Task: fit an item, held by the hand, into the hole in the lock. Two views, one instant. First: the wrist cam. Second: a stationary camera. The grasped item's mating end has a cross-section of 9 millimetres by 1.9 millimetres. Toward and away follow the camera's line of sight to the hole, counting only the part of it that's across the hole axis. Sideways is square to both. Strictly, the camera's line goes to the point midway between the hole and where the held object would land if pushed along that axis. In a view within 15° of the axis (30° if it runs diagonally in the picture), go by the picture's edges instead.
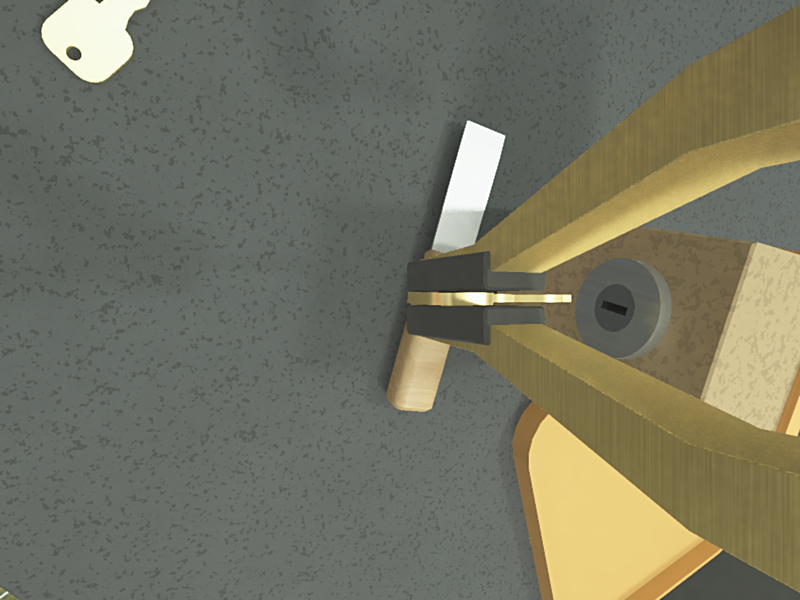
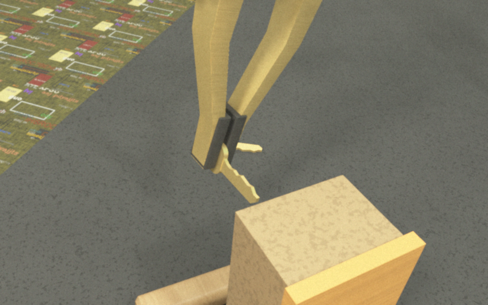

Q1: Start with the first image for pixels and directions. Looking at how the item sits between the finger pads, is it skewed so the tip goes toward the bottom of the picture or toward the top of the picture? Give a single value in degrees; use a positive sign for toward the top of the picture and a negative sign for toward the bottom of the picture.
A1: 0
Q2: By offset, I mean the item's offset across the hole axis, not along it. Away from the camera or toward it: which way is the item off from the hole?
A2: toward
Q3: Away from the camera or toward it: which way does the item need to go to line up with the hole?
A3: away
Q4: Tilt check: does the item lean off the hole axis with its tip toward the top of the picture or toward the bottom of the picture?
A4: Up
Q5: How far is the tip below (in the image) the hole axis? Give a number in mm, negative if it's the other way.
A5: -0.7
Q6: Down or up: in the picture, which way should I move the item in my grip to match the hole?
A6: down
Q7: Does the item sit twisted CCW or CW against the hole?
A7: It sits twisted 12° CCW.
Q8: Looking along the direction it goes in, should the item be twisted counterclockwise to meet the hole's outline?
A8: No.
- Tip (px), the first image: (567, 298)
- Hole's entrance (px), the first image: (614, 307)
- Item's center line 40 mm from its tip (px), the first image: (450, 298)
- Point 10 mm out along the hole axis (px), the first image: (591, 304)
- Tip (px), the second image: (257, 200)
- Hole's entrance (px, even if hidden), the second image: (278, 231)
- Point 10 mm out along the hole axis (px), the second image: (267, 217)
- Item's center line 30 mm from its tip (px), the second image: (224, 165)
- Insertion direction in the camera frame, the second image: [0.48, 0.59, -0.65]
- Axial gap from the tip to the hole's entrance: 21.3 mm
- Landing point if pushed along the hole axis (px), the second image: (279, 229)
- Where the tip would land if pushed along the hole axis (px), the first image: (618, 306)
